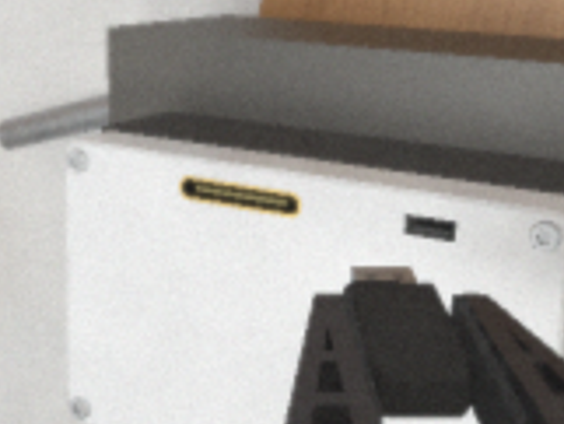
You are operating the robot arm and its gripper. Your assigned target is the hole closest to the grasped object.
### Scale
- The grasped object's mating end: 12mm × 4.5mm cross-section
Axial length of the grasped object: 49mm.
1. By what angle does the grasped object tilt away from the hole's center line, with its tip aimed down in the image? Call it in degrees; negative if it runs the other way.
-4.3
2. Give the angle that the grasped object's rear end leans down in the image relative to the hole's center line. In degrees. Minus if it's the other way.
4.3
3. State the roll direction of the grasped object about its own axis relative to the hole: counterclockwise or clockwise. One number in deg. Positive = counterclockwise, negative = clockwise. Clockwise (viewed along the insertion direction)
0.0
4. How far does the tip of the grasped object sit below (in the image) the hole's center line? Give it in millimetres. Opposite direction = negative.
0.0
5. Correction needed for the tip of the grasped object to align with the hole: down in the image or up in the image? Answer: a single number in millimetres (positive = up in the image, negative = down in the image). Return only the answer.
0.0
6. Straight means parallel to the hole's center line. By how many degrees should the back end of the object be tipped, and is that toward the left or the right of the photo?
29.9°, toward the left.
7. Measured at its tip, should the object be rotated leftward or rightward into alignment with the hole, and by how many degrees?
Rightward, 29.9°
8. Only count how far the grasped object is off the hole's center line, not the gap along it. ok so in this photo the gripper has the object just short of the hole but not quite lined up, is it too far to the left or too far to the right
too far to the right
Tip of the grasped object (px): (380,276)
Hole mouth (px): (429,228)
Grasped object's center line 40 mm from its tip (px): (414,370)
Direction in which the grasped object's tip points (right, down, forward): [0.00, -0.29, 0.96]
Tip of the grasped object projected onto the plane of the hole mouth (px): (445,230)
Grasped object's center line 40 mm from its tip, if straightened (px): (287,340)
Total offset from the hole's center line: 3.9 mm
